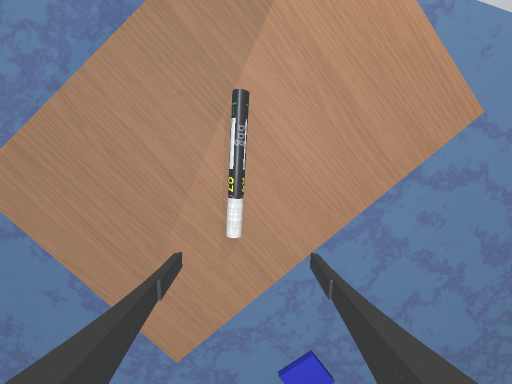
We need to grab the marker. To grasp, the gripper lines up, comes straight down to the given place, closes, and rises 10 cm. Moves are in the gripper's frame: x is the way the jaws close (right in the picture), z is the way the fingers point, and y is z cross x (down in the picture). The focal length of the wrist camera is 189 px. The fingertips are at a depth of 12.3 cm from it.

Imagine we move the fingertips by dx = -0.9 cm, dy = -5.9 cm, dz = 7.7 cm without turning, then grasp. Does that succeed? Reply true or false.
true

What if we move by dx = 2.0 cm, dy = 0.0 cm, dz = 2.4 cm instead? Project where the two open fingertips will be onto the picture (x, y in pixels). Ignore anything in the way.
[219, 244] and [325, 244]

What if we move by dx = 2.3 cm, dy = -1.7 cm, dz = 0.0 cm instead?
[217, 234] and [345, 235]

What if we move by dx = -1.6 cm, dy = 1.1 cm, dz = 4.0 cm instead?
[180, 248] and [276, 248]

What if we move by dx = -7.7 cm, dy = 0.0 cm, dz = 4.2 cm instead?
[106, 234] and [205, 234]

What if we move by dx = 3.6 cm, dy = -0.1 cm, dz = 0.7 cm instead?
[238, 253] and [357, 253]

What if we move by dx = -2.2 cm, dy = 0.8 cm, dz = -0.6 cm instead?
[142, 276] and [277, 276]
